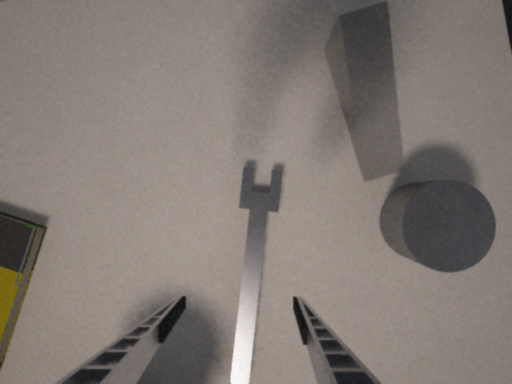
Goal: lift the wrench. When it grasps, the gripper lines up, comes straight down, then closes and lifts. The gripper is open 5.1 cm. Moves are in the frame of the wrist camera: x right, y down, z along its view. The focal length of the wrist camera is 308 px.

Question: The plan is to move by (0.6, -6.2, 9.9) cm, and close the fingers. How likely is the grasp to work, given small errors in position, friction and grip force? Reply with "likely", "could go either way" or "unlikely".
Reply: likely

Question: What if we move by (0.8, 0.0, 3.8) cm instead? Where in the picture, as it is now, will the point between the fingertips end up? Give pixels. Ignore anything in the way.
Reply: (256, 279)

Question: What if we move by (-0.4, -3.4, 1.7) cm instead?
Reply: (233, 226)

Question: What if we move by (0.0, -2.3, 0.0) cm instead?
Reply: (239, 254)

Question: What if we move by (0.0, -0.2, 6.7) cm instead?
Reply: (244, 264)
